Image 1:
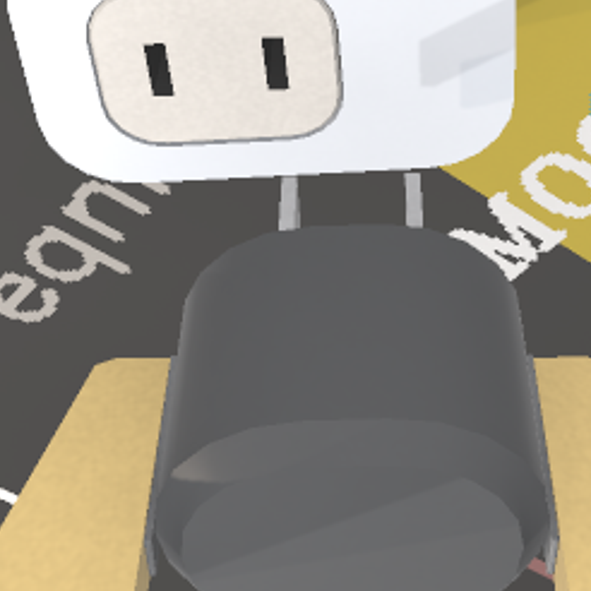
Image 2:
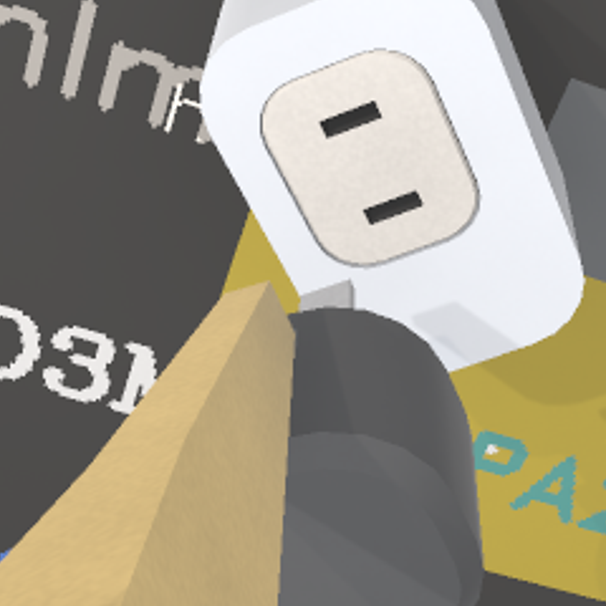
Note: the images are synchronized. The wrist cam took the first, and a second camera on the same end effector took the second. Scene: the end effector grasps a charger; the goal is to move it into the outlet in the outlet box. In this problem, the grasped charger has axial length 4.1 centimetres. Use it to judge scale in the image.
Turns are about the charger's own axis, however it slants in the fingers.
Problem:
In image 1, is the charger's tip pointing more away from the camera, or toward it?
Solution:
away

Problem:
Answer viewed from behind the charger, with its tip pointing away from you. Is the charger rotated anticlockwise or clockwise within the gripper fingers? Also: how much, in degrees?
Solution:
anticlockwise, 2 degrees
